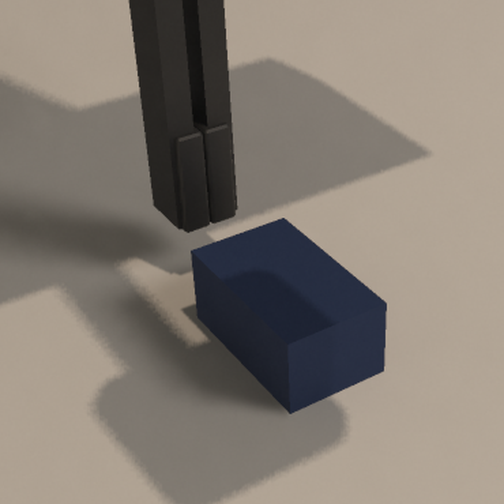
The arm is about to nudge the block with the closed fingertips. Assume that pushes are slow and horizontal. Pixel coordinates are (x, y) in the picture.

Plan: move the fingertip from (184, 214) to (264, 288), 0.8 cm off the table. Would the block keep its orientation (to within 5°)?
Yes
